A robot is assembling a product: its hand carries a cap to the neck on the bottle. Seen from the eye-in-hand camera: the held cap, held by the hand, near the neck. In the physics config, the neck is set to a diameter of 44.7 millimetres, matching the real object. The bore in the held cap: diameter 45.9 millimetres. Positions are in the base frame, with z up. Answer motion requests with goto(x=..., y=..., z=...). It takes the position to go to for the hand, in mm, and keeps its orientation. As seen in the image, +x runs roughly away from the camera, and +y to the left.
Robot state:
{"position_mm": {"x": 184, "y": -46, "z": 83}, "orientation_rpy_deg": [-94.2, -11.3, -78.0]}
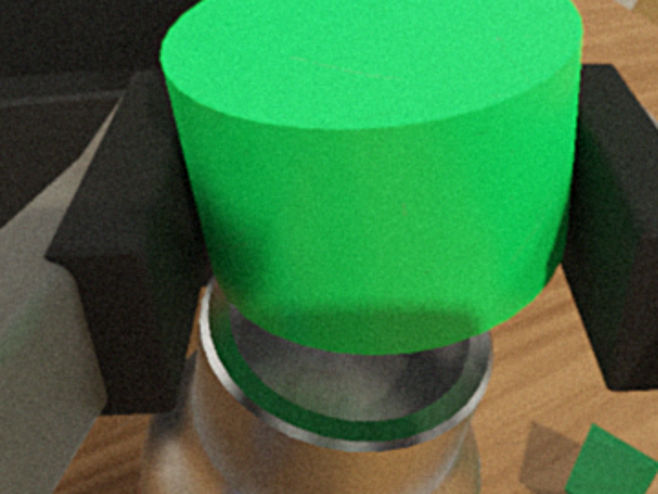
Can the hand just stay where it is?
goto(x=184, y=-46, z=83)
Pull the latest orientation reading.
[-94.2, -11.3, -78.0]
